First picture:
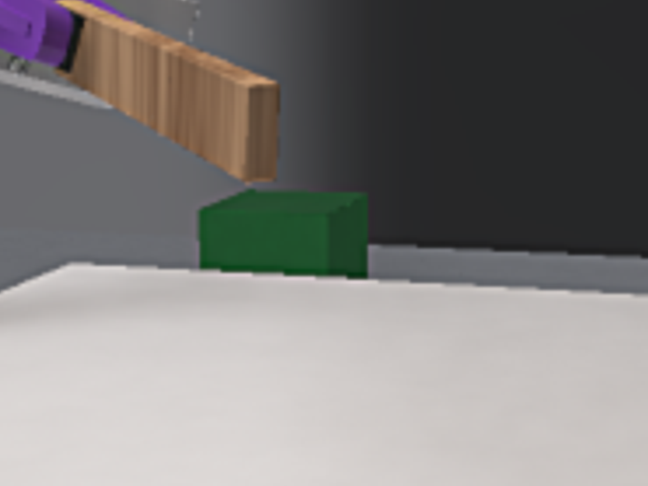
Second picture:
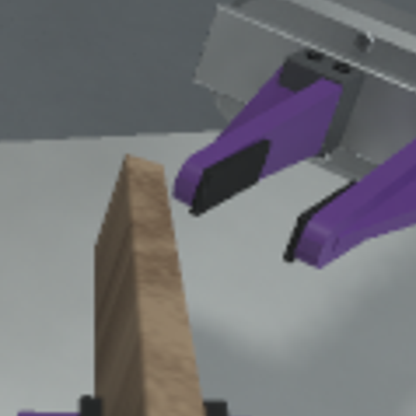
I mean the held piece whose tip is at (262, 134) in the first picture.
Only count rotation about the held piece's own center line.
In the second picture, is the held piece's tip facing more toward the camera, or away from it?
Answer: away

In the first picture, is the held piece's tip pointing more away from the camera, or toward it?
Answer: toward

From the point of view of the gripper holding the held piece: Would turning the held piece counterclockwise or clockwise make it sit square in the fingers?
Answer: counterclockwise

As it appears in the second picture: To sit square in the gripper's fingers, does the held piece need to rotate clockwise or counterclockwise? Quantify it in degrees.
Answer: counterclockwise, 16 deg

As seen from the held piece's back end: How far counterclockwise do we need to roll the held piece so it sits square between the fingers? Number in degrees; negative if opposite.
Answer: 16
